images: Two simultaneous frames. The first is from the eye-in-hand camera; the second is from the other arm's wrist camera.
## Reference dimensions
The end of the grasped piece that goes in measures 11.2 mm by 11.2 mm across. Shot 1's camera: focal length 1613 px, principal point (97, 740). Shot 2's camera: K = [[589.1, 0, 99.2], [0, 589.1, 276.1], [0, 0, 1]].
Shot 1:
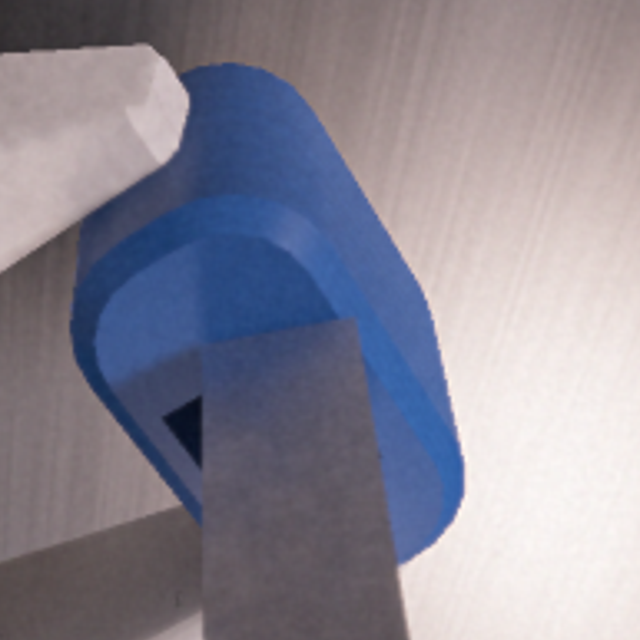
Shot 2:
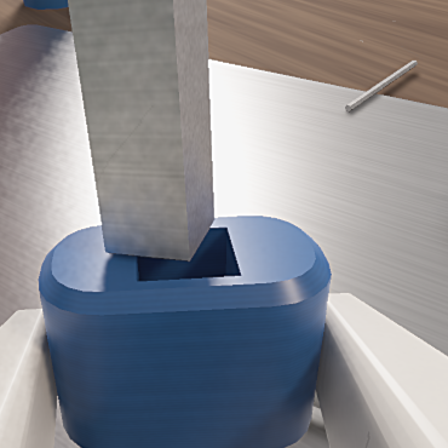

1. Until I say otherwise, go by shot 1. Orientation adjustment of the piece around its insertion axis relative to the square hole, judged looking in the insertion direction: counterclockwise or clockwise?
counterclockwise
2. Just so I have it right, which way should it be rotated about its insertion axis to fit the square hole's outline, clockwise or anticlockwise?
Anticlockwise
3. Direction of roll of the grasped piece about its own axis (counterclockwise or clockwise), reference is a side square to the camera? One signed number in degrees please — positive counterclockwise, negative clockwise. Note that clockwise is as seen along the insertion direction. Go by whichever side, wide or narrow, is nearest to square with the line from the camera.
4
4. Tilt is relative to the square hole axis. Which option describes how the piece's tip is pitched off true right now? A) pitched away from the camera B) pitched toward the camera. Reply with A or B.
A
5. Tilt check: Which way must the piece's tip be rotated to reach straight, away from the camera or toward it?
The tip must be rotated 3° toward the camera.
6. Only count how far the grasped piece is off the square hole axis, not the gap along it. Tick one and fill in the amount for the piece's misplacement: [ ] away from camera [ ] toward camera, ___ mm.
Toward camera, 3.8 mm
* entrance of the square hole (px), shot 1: (272, 437)
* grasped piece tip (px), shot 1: (289, 396)
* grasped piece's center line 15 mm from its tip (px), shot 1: (298, 504)
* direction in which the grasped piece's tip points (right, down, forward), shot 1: [0.05, -0.65, 0.76]
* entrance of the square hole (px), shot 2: (184, 252)
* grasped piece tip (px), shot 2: (161, 237)
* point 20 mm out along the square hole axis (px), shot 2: (181, 94)
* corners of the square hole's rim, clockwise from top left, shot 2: (135, 232), (227, 226), (241, 276), (136, 281)
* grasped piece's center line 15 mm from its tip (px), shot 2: (151, 125)
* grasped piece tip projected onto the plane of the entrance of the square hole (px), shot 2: (161, 242)
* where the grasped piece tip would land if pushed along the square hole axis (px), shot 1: (288, 392)
